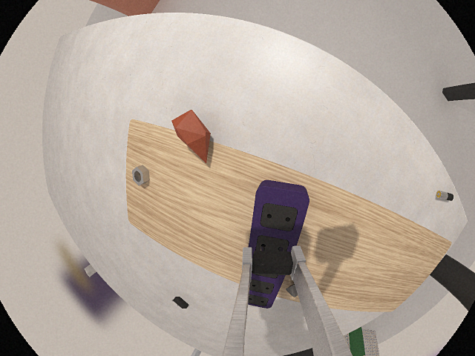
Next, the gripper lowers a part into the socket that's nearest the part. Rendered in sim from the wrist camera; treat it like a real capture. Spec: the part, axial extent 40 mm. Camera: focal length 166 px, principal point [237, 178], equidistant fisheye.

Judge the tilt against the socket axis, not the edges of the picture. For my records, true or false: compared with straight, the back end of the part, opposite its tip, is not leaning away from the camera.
True

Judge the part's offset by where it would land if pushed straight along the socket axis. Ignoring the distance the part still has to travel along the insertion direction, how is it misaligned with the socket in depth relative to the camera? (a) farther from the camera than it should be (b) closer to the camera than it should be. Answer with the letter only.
b

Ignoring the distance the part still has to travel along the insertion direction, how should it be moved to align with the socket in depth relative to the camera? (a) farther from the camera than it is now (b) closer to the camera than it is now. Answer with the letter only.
a

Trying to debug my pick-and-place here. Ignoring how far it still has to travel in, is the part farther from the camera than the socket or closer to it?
Closer

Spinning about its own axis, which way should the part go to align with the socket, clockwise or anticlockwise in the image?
It should go clockwise.

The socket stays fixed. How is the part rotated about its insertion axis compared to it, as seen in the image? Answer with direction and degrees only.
counterclockwise 7 degrees

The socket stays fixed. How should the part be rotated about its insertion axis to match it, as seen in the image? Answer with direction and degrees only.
clockwise 7 degrees

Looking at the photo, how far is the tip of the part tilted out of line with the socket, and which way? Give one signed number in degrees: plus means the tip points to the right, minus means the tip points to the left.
-5°

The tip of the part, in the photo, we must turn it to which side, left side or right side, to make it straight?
right

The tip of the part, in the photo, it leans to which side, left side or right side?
left
